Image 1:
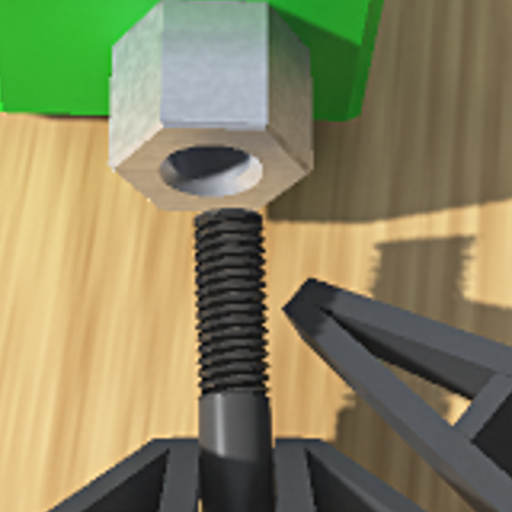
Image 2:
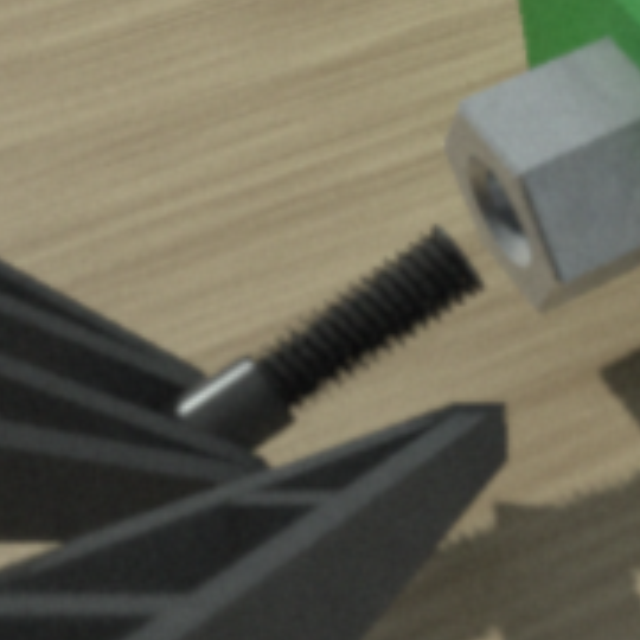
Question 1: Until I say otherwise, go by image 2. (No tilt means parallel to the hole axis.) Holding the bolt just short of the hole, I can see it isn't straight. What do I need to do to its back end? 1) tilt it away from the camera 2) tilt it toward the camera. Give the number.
2

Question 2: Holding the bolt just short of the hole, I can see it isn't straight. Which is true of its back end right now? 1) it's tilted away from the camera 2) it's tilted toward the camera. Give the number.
1

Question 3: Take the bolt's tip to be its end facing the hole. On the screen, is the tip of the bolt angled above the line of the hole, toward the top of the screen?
Yes

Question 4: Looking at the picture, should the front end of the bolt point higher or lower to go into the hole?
lower

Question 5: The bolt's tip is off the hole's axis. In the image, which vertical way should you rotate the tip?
Down

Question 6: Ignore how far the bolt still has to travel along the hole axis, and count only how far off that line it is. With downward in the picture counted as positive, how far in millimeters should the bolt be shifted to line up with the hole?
-2 mm
